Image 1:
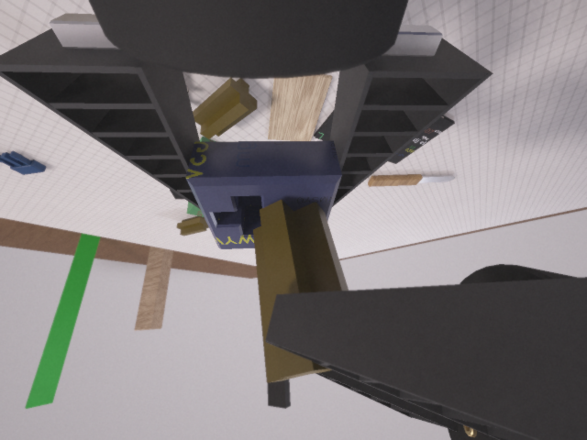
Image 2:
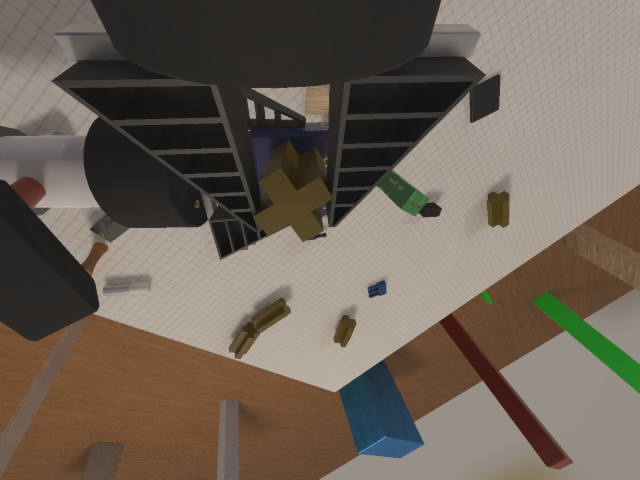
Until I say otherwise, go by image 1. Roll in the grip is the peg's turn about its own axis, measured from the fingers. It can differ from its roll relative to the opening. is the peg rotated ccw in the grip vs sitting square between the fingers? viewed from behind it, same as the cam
yes
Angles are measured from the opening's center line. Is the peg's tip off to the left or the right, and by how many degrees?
The left, 6°
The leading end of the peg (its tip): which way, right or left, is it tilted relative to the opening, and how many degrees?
Left, 6°
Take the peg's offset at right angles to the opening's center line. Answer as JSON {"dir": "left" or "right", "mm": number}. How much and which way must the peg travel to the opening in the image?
{"dir": "left", "mm": 16.7}
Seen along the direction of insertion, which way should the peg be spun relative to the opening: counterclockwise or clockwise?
It should be spun clockwise.
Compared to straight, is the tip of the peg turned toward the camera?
No
